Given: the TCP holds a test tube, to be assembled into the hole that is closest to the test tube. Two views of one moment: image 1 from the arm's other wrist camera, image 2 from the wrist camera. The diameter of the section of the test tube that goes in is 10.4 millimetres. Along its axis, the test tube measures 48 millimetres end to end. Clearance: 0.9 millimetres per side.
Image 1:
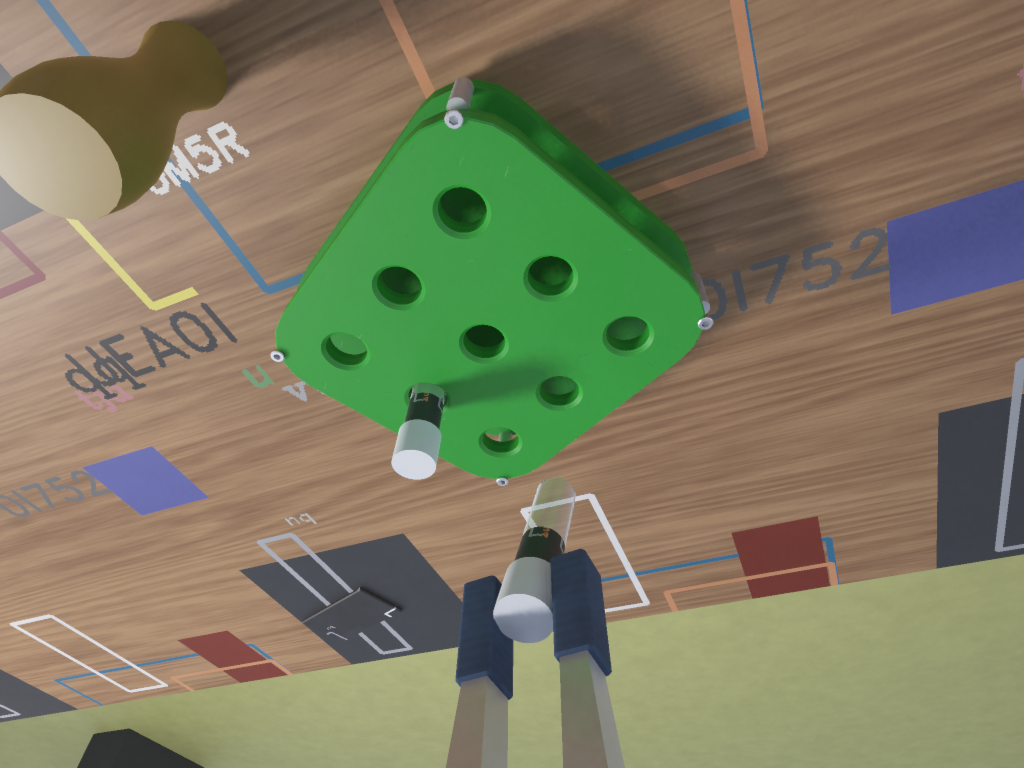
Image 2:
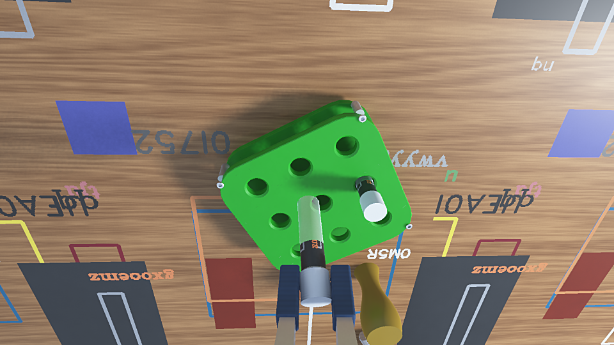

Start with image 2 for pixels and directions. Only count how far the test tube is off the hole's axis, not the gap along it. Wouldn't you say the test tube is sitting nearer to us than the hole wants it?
Yes
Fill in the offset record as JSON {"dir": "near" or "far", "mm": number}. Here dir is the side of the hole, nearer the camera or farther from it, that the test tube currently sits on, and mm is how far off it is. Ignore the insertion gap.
{"dir": "near", "mm": 2.2}
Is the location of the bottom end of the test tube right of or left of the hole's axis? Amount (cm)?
Right, 0.22 cm
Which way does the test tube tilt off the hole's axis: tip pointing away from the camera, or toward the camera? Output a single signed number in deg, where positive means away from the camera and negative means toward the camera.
-21
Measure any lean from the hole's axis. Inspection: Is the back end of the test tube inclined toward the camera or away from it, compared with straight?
The back end is inclined 21° away from the camera.
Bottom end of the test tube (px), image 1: (556, 492)
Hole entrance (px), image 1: (559, 393)
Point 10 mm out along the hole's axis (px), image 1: (559, 416)
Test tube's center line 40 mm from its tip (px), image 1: (530, 592)
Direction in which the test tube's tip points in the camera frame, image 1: [0.19, -0.38, 0.90]
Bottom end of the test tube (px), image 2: (308, 201)
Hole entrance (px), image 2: (300, 168)
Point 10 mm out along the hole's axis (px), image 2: (301, 177)
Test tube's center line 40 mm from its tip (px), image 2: (314, 282)
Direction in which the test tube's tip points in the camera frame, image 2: [-0.07, -0.78, 0.62]
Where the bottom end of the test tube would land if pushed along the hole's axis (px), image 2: (304, 164)
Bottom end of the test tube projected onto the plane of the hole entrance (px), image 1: (556, 400)
